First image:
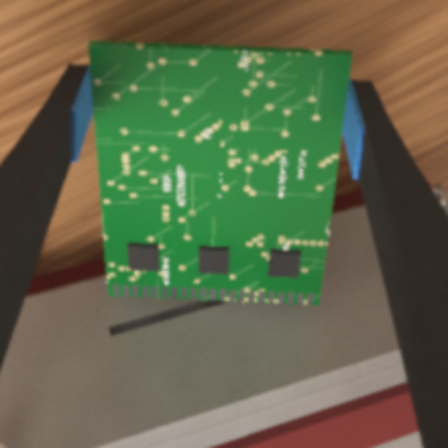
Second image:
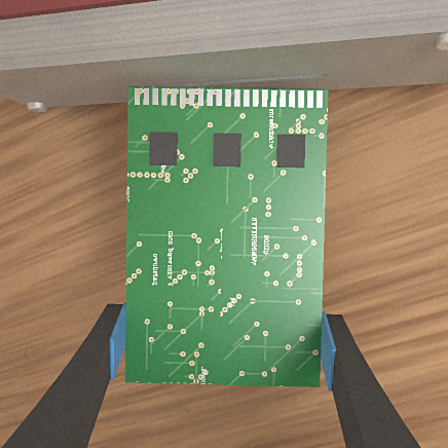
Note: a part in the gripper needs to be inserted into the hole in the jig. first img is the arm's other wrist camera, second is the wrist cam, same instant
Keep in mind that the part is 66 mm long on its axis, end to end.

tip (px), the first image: [213, 297]
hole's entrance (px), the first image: [212, 301]
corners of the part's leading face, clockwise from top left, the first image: [110, 289], [317, 299], [317, 305], [109, 296]
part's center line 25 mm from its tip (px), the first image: [215, 215]
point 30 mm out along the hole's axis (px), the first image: [217, 210]
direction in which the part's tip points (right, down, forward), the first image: [-0.01, 0.82, 0.57]
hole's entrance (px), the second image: [228, 81]
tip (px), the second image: [227, 88]
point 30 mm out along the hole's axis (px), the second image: [223, 217]
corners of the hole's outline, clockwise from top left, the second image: [137, 86], [326, 73], [329, 76], [142, 88]
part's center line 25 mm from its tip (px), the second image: [225, 202]
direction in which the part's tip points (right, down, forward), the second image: [0.02, -1.00, -0.06]
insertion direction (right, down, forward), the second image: [0.04, -1.00, 0.00]
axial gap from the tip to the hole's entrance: 1 mm
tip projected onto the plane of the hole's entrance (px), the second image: [228, 81]
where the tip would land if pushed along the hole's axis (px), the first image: [213, 301]
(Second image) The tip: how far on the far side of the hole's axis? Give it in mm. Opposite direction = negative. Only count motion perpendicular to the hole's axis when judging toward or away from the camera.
0
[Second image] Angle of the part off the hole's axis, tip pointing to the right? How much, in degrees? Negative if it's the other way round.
-1
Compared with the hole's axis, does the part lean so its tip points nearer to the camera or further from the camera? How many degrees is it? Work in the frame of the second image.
3° nearer
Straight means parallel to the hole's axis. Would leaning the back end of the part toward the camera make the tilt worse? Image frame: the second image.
No
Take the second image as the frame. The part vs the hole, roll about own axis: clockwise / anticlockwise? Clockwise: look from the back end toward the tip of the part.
clockwise
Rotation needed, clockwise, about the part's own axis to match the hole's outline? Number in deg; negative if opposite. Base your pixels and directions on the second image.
-22
